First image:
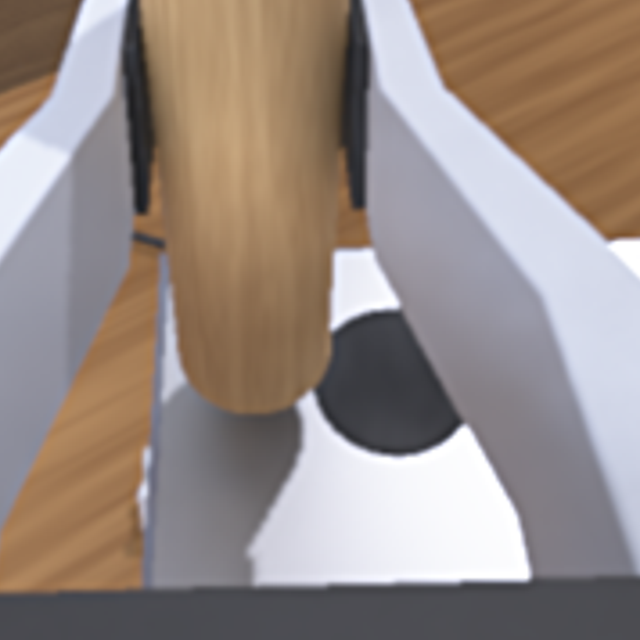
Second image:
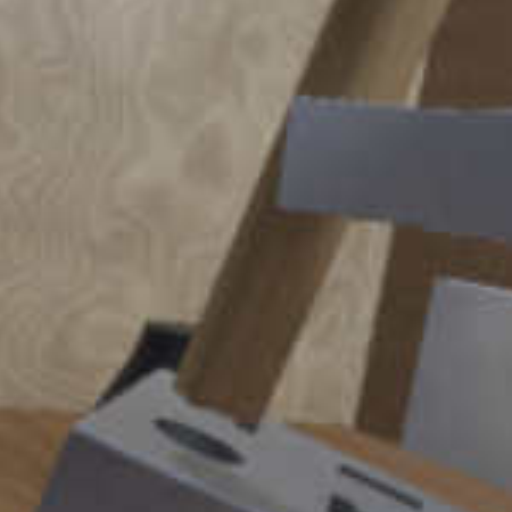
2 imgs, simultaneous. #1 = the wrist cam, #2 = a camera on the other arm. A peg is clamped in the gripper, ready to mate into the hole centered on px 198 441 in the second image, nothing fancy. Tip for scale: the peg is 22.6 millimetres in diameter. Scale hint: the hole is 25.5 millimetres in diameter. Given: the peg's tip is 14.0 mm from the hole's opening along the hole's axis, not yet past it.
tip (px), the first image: [253, 344]
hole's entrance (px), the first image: [393, 379]
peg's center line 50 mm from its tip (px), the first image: [247, 118]
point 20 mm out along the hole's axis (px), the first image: [397, 311]
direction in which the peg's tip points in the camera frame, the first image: [0.02, 0.71, 0.71]
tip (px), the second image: [215, 404]
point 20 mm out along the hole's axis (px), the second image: [232, 368]
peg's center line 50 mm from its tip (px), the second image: [306, 195]
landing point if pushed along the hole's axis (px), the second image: [190, 458]
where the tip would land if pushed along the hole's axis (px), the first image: [258, 390]
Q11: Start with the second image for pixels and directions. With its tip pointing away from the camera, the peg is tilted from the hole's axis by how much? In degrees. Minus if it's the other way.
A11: -2
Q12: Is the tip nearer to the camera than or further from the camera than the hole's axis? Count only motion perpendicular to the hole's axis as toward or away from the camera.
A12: nearer
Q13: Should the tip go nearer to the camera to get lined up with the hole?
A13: no
